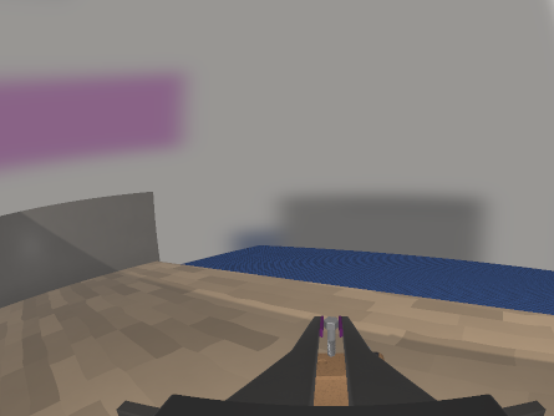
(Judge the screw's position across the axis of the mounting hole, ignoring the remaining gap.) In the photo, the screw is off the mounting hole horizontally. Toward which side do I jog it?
The left side
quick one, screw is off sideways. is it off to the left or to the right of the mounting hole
to the right
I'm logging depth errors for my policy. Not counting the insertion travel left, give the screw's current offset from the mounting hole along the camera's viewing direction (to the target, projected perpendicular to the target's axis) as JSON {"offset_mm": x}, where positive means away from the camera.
{"offset_mm": -6}
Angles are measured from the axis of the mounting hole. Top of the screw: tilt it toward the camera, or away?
Away
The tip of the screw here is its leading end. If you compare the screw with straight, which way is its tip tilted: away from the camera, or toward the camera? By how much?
Away from the camera, 8 degrees
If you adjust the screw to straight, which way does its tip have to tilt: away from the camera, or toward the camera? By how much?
Toward the camera, 8 degrees
